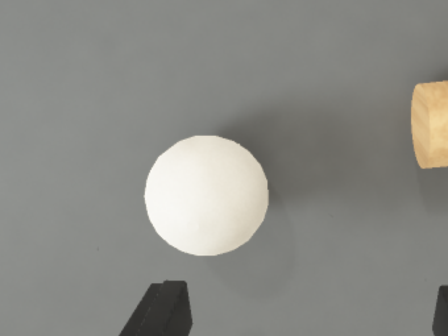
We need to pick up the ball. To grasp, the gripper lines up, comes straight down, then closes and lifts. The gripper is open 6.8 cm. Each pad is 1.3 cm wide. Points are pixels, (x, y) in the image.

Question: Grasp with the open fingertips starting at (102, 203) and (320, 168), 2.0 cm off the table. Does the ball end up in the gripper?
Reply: Yes.
